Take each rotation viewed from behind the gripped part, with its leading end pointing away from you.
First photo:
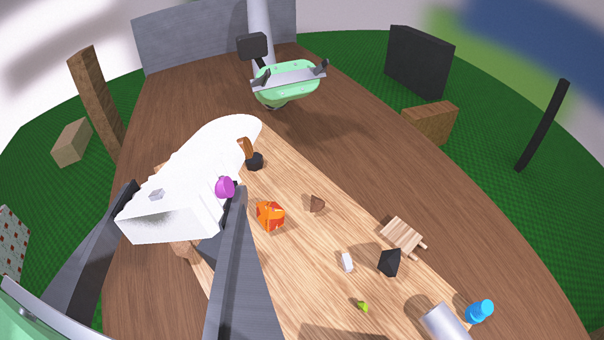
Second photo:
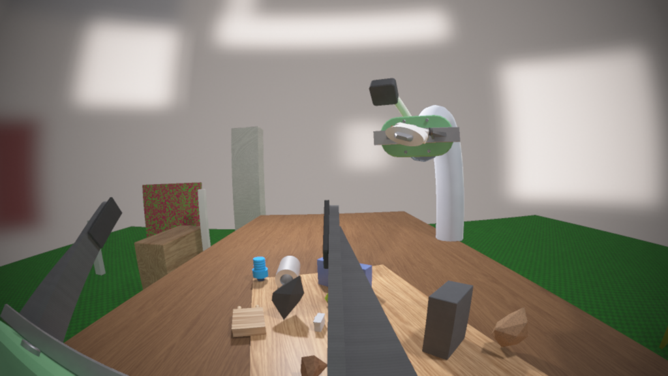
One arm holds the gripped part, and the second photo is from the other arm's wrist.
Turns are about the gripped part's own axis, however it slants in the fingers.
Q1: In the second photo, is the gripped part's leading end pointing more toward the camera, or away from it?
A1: toward

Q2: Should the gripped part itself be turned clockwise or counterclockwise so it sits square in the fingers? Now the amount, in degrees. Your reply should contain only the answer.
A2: clockwise, 17.0°

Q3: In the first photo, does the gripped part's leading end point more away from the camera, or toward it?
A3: away

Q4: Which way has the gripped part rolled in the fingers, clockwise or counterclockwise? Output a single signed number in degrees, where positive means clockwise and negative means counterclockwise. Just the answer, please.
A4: -17.0
